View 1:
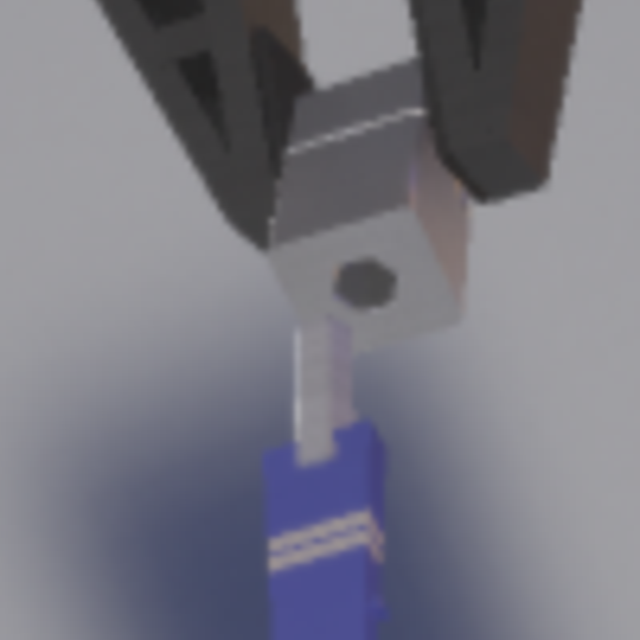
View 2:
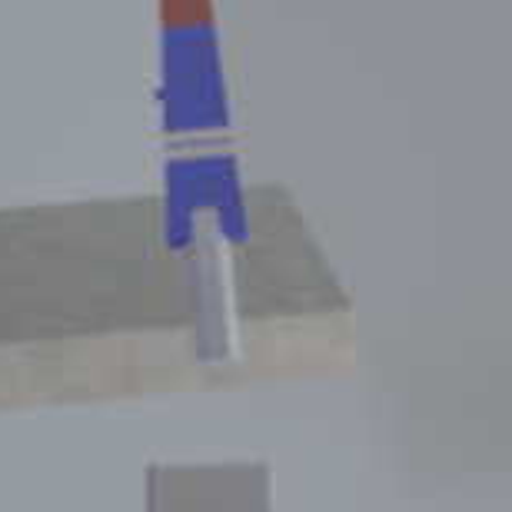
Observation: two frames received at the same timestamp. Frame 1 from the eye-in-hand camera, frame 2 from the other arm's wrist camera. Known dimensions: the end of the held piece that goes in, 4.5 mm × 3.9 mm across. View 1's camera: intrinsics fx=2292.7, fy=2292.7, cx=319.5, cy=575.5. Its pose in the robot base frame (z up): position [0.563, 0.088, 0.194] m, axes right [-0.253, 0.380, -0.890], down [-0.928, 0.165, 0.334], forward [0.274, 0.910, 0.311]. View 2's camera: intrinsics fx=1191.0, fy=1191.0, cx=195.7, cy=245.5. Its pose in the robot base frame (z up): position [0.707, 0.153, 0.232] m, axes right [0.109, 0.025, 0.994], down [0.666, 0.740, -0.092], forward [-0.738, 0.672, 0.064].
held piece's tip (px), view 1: [324, 335]
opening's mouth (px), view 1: [365, 286]
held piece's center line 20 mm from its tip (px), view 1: [325, 521]
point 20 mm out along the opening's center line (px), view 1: [344, 446]
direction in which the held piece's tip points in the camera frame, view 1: [0.00, -0.72, 0.70]
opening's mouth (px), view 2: [210, 465]
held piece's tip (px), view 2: [218, 362]
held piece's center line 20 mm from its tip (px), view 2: [201, 176]
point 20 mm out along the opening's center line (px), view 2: [205, 272]
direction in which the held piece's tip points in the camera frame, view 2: [0.09, 0.95, -0.28]
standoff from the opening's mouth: 10.2 mm
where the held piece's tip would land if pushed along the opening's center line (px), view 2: [222, 464]
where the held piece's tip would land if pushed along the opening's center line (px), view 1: [335, 258]
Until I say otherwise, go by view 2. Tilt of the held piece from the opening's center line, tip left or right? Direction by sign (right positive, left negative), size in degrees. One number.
3
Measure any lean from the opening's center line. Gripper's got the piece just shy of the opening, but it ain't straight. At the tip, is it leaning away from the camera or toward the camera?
Toward
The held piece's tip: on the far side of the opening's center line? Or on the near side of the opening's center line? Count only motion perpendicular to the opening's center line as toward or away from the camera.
near side
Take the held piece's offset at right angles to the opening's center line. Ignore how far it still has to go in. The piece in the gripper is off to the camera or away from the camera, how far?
To the camera, 3.3 mm.
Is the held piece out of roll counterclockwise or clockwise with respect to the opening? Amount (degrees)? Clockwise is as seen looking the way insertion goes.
Hard to tell from this view: probably between 15 degrees clockwise and 16 degrees counterclockwise. A closer look or another angle would help.
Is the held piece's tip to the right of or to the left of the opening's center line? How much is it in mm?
1.1 mm right
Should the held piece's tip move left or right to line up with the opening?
left
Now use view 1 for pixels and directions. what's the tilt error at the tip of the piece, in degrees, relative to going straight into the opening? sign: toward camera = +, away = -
+3°
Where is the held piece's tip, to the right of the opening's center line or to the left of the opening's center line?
left
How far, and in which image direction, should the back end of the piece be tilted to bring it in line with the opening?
6° to the left
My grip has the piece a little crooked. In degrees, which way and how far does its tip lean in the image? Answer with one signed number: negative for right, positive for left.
6°
